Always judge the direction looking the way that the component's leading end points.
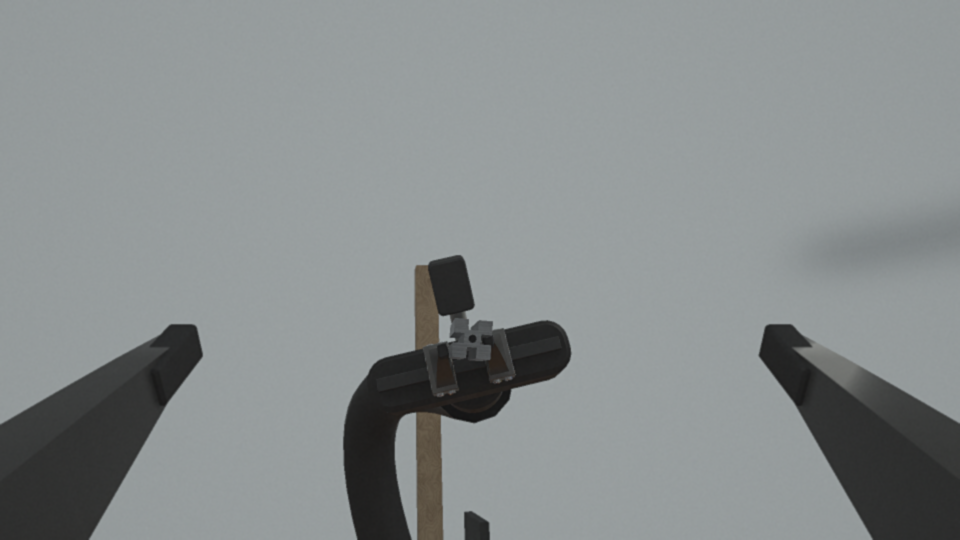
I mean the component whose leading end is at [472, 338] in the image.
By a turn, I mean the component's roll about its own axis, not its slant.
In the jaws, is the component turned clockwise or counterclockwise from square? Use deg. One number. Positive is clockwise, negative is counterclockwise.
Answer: -18
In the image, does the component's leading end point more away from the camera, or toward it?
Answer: toward
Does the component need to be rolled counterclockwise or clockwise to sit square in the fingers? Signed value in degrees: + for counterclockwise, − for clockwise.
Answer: -18
